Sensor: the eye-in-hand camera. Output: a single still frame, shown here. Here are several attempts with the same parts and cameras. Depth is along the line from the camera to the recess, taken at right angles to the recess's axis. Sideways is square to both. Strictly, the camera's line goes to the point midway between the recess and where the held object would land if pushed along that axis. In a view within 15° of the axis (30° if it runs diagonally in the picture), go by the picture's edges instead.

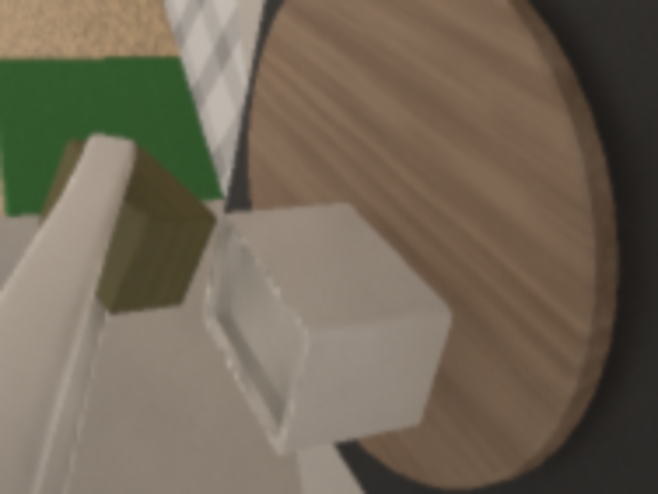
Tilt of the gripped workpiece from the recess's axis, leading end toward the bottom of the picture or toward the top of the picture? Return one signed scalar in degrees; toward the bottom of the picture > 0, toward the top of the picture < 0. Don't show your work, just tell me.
+1

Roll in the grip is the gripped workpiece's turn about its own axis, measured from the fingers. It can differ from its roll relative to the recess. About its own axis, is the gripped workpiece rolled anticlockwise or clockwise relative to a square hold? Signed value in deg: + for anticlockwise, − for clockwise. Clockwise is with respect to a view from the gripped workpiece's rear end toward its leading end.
-2

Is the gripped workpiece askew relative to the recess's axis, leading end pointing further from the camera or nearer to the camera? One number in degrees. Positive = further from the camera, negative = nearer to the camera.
+21

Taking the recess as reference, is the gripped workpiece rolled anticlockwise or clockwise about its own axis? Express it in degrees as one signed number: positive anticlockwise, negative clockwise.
0

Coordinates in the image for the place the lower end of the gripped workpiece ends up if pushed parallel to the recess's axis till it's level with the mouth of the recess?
[211, 215]

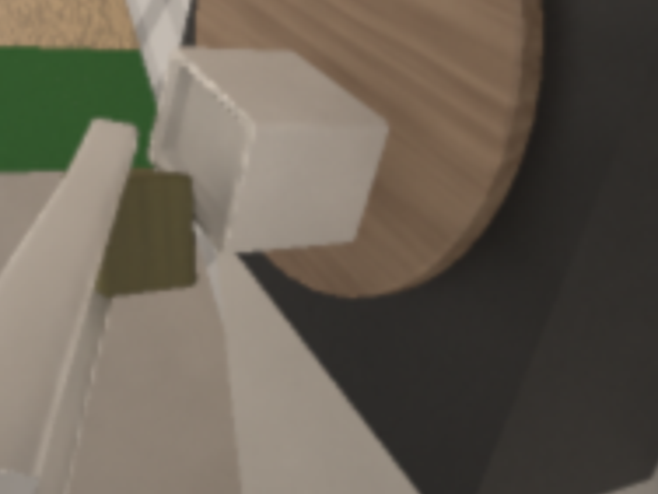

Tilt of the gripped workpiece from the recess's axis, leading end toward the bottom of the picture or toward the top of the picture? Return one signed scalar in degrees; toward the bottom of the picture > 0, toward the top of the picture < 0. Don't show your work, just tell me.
-1

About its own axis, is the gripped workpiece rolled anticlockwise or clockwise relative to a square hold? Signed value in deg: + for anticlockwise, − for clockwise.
+29

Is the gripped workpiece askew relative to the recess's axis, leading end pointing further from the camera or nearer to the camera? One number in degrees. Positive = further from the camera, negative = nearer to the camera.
-5

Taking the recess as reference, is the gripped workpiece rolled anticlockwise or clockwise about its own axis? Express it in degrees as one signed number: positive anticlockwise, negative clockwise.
+29

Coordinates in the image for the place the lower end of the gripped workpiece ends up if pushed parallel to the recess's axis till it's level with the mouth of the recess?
[178, 220]

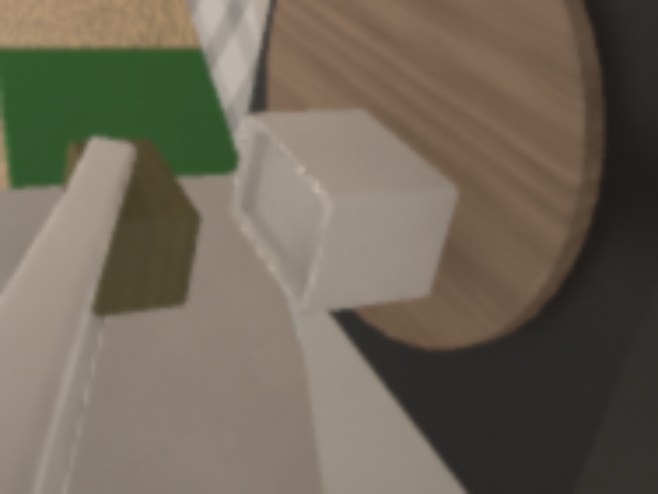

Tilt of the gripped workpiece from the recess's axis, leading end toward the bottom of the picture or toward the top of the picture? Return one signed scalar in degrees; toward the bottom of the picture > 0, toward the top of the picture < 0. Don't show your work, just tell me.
0

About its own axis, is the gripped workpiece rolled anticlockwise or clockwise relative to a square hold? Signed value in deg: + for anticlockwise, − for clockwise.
0

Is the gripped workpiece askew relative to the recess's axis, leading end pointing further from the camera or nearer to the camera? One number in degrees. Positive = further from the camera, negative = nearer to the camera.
0

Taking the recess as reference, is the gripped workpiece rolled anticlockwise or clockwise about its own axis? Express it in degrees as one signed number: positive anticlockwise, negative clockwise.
0

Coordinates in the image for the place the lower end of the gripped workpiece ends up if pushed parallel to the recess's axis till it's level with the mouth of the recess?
[273, 207]

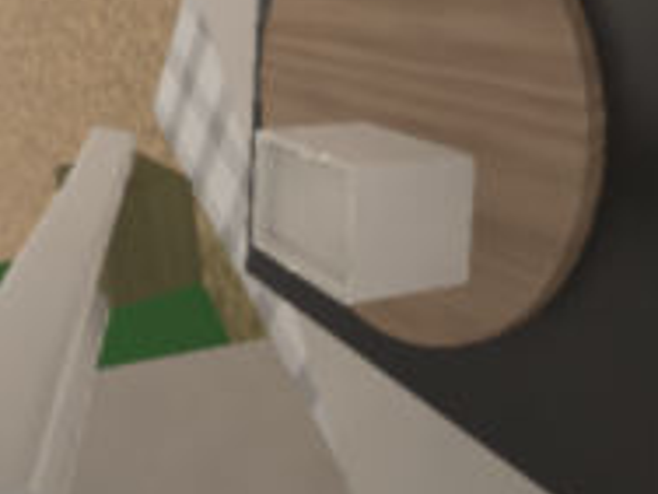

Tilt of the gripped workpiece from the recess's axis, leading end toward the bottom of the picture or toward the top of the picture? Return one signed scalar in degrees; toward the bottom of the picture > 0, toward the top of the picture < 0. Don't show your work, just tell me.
-9

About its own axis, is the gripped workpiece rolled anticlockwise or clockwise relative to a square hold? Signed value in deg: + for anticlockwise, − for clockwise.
+19

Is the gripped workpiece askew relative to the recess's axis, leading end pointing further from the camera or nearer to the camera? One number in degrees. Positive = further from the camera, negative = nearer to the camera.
-3

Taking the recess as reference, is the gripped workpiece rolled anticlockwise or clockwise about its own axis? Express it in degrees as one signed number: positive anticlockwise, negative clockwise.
+3

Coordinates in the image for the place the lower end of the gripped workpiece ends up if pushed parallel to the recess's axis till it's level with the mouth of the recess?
[282, 196]

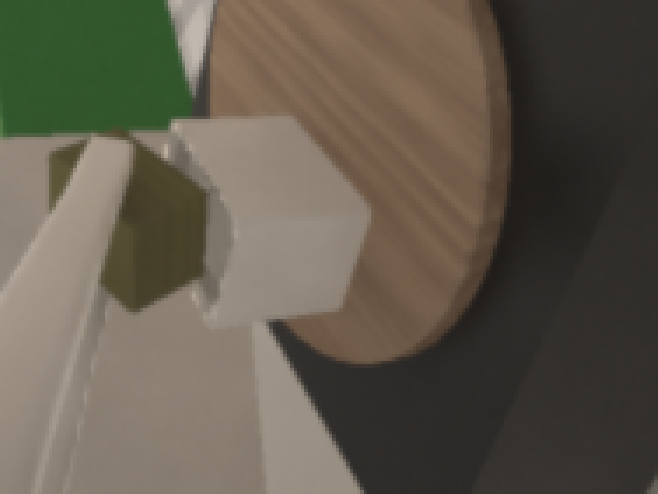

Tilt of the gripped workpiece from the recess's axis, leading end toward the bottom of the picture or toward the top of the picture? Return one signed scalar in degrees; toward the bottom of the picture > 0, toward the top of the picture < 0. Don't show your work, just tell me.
-17

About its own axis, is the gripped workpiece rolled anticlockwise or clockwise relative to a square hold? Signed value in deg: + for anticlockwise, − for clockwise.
+1

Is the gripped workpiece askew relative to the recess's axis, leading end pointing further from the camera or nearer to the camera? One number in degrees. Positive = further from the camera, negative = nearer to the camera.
+11

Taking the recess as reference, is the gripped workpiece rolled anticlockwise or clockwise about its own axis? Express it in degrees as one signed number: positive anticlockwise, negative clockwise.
+5

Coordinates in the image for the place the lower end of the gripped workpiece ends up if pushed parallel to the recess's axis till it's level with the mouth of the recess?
[193, 194]

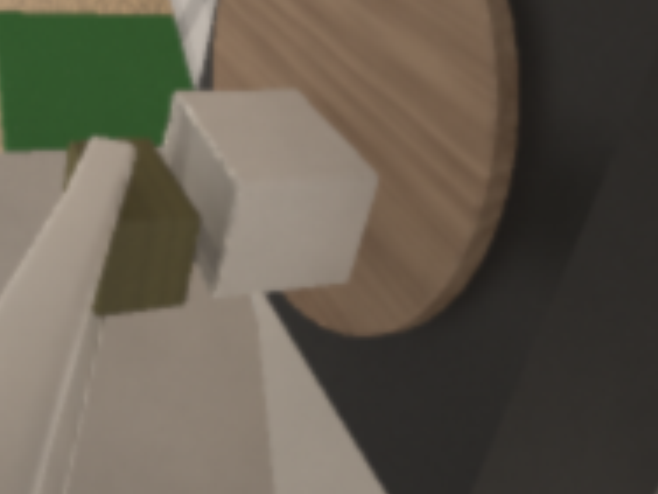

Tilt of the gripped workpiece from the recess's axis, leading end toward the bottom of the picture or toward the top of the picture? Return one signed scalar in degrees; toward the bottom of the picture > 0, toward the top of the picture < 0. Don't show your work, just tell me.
-1

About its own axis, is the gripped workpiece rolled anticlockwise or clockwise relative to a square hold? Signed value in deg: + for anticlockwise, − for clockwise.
0

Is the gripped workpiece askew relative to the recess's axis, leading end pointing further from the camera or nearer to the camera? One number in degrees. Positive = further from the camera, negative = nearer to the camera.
0

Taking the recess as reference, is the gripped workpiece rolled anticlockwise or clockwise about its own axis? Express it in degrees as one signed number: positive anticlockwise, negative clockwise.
+3

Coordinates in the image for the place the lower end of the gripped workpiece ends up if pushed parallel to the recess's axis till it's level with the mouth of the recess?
[197, 214]

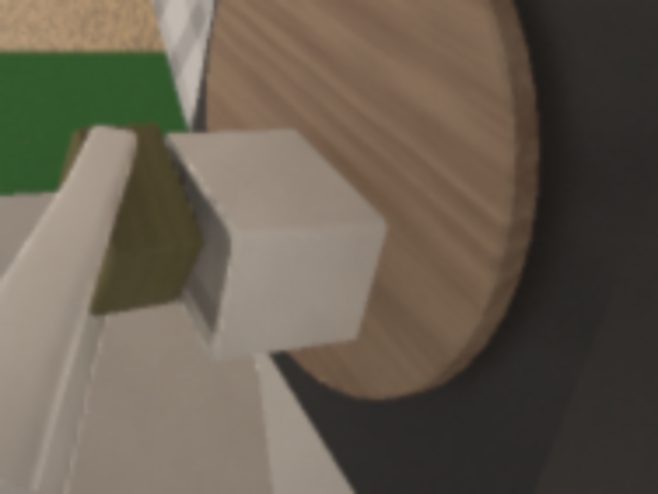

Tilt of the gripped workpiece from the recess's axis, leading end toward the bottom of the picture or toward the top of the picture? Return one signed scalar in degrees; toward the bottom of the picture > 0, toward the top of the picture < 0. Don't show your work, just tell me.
-3

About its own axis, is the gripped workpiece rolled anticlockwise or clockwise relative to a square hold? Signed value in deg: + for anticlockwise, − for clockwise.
-20

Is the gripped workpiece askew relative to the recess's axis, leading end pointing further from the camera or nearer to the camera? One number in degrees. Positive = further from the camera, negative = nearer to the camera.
+1

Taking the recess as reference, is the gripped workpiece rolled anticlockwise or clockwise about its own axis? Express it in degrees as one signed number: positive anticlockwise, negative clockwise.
-20

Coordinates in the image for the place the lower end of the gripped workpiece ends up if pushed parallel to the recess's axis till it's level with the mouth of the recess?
[172, 209]

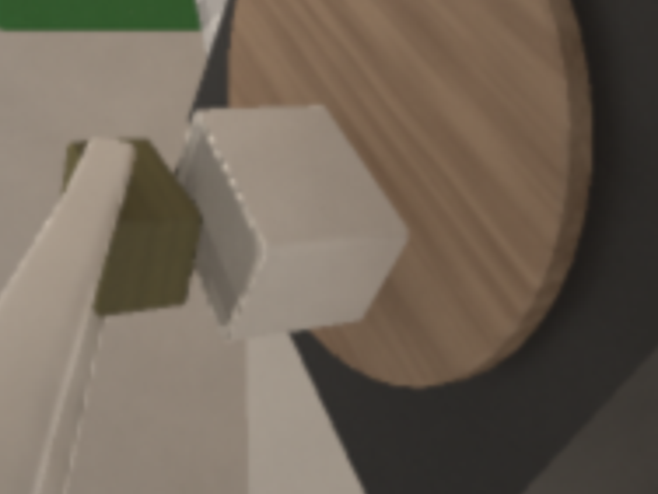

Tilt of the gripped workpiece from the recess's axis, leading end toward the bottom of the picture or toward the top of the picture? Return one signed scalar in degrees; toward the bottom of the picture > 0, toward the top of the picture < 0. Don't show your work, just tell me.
0

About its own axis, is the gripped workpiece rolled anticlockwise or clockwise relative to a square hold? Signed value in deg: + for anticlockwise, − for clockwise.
0

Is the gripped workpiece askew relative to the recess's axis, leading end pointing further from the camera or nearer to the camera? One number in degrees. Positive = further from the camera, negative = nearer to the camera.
+1

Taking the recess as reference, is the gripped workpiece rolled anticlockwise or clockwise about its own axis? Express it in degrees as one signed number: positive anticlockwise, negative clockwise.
+15

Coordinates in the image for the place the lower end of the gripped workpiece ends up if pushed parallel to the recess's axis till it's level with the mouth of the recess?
[193, 214]
